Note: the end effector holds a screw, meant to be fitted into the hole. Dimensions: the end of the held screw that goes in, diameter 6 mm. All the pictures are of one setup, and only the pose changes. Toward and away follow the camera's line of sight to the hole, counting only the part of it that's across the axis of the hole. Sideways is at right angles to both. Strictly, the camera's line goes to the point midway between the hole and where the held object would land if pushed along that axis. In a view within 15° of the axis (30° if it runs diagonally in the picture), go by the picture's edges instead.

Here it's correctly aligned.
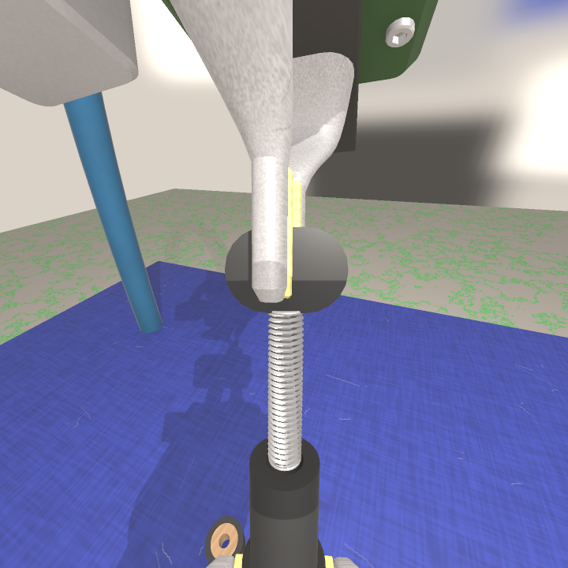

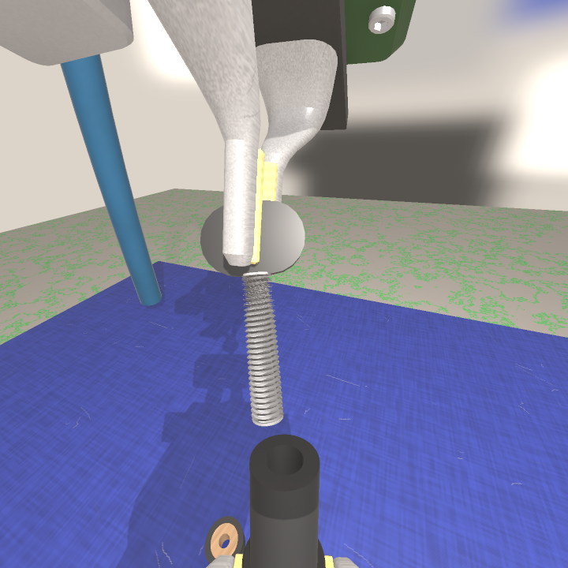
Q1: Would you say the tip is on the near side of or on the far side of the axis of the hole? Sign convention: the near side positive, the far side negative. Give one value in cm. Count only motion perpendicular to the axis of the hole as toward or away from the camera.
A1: -0.27
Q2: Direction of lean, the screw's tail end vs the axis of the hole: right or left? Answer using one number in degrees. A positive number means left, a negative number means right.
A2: 5
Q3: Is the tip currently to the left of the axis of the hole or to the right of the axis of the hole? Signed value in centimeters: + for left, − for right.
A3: 0.31
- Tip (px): (267, 418)
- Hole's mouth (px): (284, 458)

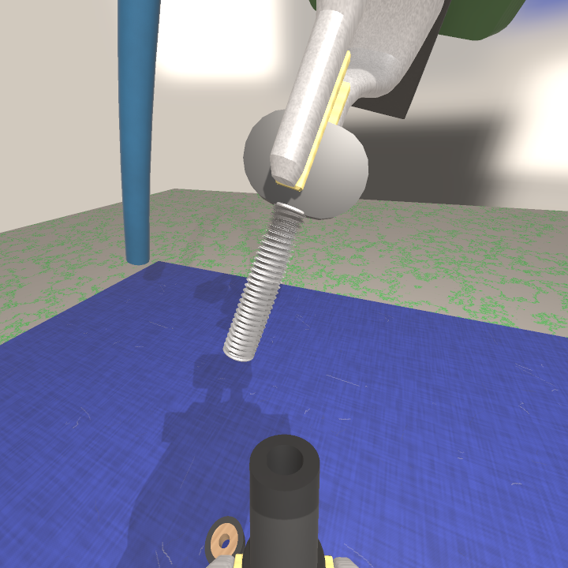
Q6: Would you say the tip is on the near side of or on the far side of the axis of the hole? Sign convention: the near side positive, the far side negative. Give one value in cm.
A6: -0.39
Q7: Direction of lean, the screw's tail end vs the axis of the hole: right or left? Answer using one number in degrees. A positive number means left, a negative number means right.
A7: -19
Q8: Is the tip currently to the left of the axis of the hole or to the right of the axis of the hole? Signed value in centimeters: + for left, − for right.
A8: 0.82
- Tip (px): (238, 352)
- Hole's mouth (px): (284, 458)

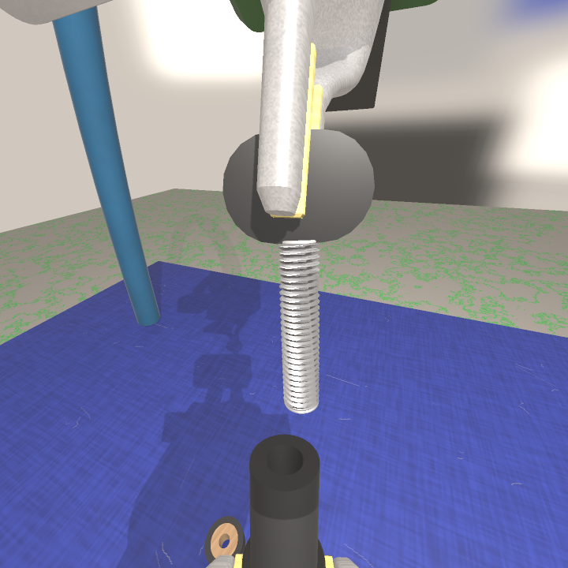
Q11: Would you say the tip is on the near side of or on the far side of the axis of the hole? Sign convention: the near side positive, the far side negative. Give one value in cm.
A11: 0.09
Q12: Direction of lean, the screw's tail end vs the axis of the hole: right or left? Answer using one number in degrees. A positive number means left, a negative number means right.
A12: 2
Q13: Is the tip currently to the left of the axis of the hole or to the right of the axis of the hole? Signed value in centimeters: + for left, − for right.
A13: -0.27
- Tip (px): (301, 401)
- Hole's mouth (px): (284, 458)

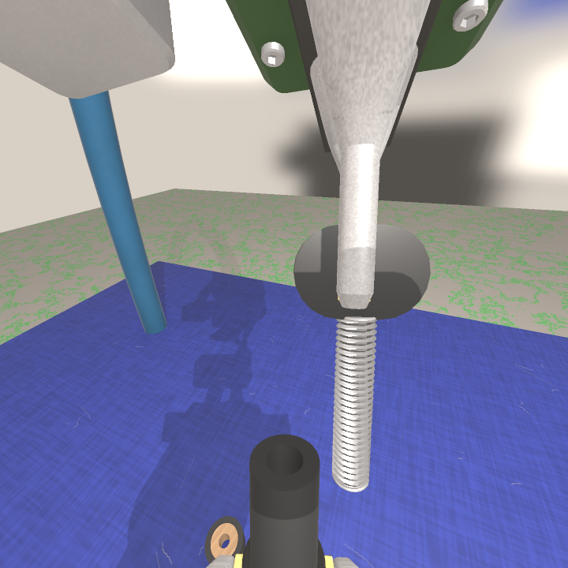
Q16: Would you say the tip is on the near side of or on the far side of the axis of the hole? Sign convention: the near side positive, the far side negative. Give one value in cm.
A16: 0.21
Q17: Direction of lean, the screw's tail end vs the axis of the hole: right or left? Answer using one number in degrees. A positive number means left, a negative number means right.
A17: 0
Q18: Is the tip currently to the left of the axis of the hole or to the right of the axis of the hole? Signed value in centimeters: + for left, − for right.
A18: -1.10
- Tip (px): (350, 476)
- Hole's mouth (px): (284, 458)

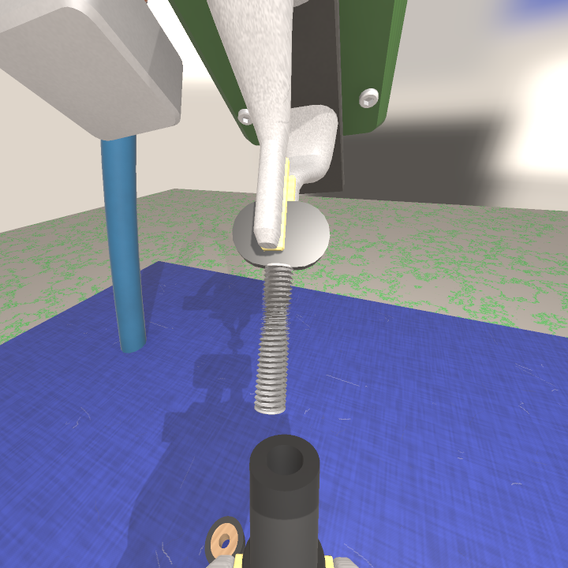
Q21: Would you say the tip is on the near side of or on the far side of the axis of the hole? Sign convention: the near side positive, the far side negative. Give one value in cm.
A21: -0.29
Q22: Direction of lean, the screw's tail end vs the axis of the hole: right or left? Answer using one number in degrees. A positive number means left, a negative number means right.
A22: -3
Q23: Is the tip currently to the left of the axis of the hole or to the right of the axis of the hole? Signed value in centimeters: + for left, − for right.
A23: 0.27
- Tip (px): (269, 408)
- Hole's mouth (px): (284, 458)

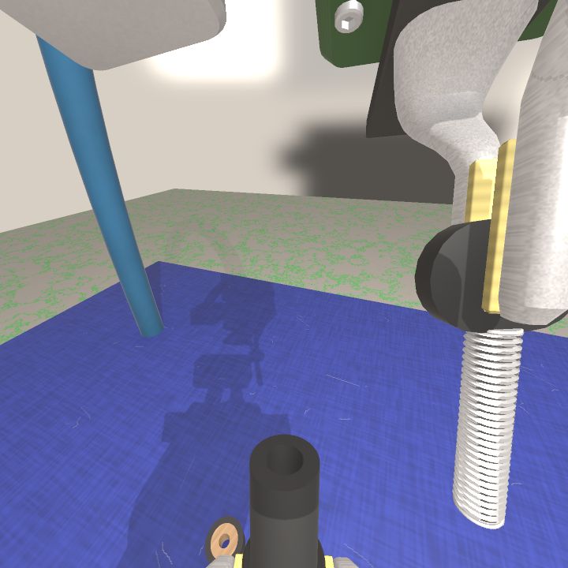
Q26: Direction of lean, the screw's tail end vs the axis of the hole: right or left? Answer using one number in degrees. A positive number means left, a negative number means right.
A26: 2
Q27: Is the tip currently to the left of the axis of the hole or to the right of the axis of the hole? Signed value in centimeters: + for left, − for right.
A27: -2.87
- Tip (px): (477, 507)
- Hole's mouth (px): (284, 458)

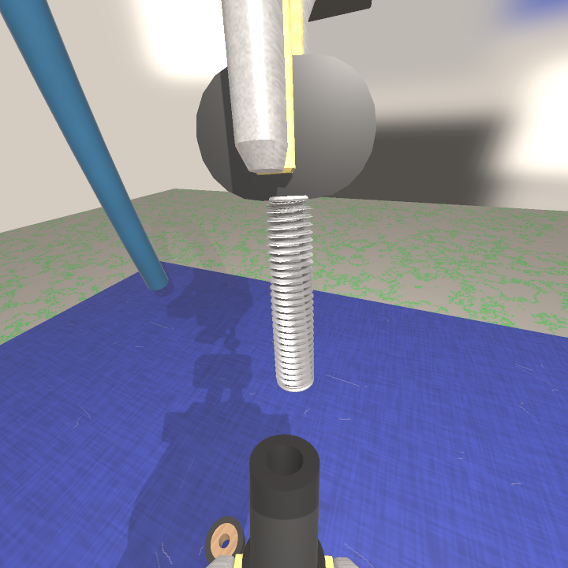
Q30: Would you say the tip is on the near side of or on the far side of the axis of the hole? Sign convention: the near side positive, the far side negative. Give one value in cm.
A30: 0.35
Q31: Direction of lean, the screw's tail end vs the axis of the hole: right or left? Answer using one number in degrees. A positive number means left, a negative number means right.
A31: 3
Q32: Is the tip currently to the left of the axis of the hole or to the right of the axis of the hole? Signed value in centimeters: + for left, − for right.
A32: -0.16
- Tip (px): (295, 379)
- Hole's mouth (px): (284, 458)
